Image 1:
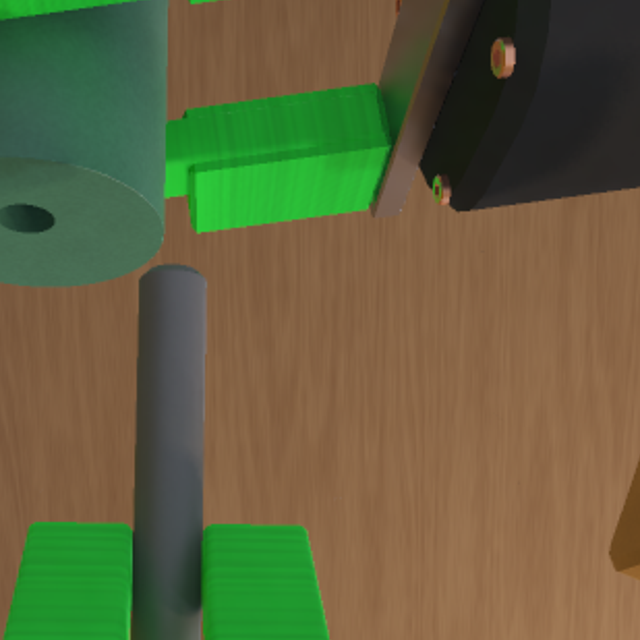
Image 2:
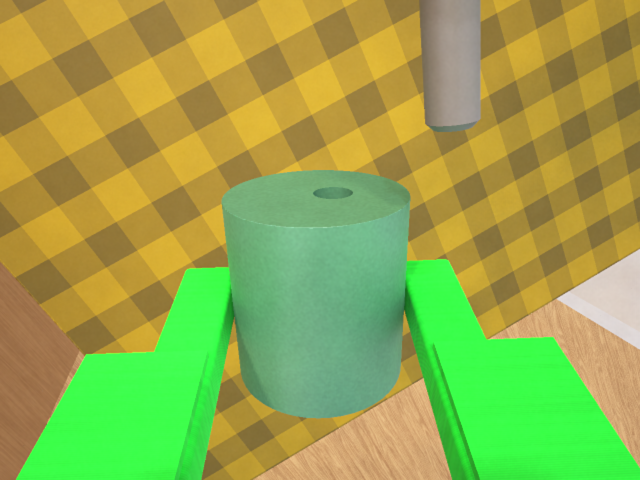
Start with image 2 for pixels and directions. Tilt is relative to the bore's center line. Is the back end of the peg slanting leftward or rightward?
It slants leftward.
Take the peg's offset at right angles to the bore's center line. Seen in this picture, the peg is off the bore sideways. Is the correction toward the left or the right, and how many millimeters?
Toward the left, 21 mm
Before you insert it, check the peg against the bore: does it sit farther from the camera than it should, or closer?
Closer
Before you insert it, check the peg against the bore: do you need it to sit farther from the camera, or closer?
Farther
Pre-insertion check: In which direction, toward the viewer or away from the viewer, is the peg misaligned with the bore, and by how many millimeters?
Toward the viewer, 19 mm
